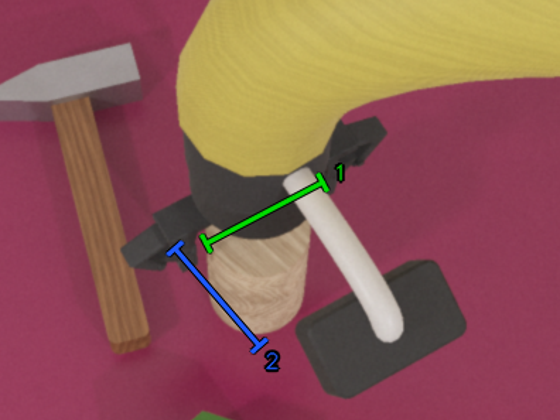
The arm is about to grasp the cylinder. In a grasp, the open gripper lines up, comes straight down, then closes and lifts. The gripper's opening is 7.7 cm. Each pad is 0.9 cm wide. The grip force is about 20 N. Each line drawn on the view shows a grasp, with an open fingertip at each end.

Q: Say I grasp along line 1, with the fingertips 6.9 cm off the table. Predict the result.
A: A finger hits the cylinder on the way in.
